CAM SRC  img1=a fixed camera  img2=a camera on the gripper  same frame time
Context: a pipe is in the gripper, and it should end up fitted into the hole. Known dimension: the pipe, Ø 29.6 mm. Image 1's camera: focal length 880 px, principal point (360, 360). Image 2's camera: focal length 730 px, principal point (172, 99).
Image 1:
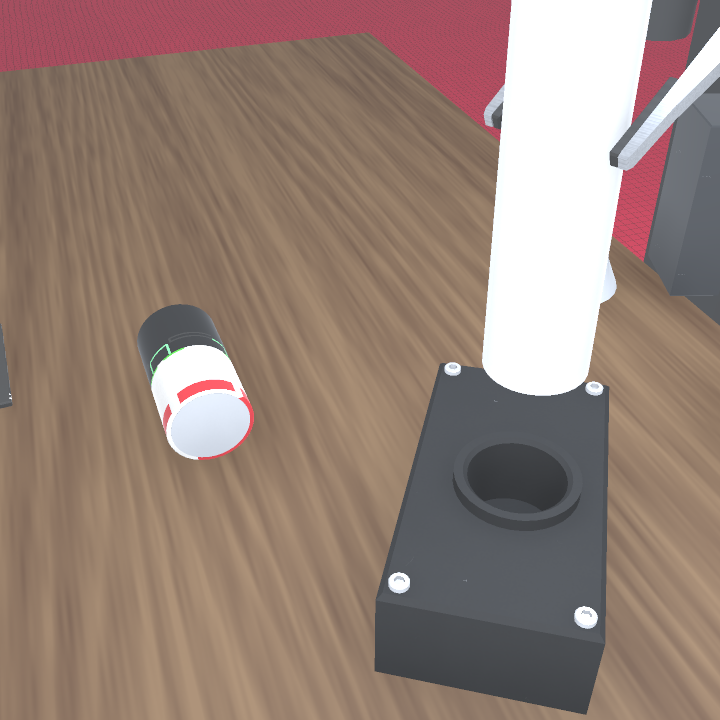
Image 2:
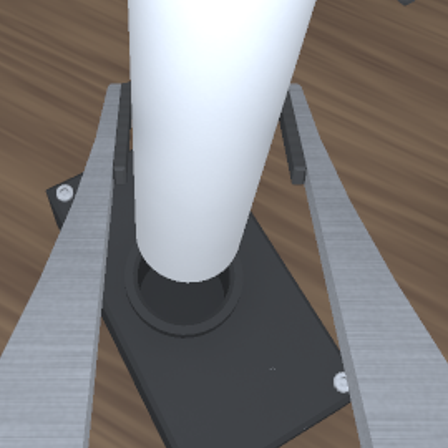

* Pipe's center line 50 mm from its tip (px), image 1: (555, 200)
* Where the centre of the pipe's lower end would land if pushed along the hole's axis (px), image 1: (519, 471)
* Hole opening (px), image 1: (517, 473)
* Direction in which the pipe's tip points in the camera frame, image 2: [-0.03, 0.52, 0.86]
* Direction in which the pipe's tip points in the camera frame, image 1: [0.02, 0.81, 0.59]
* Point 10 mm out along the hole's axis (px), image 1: (521, 449)
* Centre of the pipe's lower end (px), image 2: (188, 230)
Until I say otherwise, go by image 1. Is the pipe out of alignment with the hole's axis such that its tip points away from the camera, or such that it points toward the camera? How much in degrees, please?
Toward, 0.4°
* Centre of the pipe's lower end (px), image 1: (535, 362)
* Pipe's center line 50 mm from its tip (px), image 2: (199, 149)
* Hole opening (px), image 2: (183, 274)
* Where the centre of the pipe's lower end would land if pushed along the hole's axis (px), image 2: (184, 277)
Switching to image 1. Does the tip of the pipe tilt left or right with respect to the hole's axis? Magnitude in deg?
Right, 0.8°
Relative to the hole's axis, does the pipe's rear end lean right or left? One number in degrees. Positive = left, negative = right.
0.8
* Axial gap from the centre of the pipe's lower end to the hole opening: 42 mm
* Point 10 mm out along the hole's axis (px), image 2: (184, 264)
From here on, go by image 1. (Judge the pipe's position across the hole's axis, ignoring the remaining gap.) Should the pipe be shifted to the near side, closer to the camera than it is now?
Yes
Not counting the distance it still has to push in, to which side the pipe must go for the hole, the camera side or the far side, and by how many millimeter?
To the camera side, 1 mm.
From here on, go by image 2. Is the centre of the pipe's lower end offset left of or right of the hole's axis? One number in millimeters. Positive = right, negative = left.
0
